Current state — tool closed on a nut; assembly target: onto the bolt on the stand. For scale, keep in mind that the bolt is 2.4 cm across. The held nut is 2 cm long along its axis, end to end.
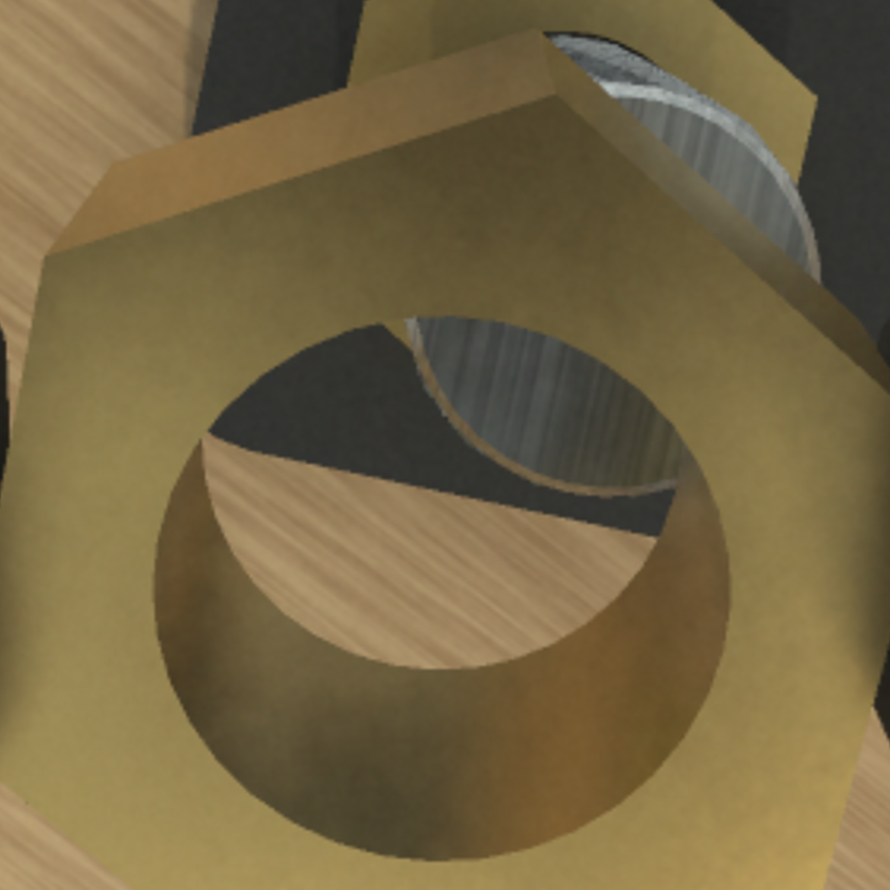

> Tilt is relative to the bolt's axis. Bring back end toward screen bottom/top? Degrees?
Toward screen top, 6°

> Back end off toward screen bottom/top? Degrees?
Toward screen bottom, 6°

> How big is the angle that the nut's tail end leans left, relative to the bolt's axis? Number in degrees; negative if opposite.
-1

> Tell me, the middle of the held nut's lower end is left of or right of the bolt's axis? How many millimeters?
9 mm left

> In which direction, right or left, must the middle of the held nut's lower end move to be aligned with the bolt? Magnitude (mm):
9 mm right

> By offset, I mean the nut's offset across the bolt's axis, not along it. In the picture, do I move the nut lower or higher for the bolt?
Move it higher in the picture.
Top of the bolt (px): (613, 293)
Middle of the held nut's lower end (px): (441, 445)
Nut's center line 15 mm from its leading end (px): (441, 550)
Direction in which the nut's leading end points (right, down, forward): [0.00, -0.20, 0.98]
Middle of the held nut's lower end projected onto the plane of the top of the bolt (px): (443, 412)
